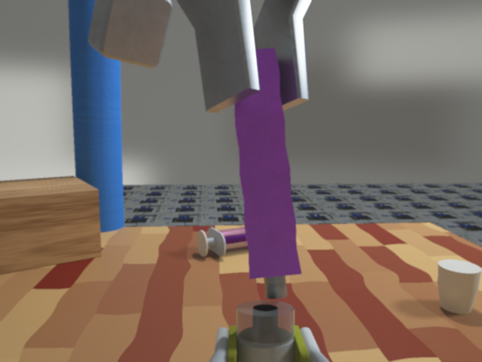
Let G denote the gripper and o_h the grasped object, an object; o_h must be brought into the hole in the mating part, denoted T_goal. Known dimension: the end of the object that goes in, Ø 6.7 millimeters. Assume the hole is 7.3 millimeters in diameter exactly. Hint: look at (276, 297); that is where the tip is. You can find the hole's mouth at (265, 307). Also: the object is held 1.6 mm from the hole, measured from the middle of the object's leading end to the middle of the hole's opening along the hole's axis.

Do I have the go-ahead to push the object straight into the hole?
Not yet. Tilt the object's back end 5.7° right and 5.8° towards the camera, pivoting on its tip. Shift the object 3.4 mm left and 6.1 mm towards the camera. Then slide it straight in.
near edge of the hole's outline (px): (265, 311)
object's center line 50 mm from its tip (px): (260, 138)
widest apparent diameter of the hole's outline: 25 px
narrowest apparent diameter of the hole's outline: 7 px
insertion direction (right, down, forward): [0.00, 1.00, -0.02]
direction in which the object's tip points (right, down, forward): [0.09, 0.99, -0.13]
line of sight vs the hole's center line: 74.3°
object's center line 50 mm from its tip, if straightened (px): (276, 135)
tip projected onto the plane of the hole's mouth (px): (276, 302)
